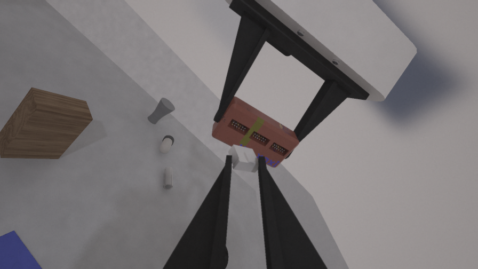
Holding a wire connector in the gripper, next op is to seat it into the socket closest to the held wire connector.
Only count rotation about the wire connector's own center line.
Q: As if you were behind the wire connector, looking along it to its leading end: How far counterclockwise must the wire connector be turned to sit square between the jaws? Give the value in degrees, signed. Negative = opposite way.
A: 32

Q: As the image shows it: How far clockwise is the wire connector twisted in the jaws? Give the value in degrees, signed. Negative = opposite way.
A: 32
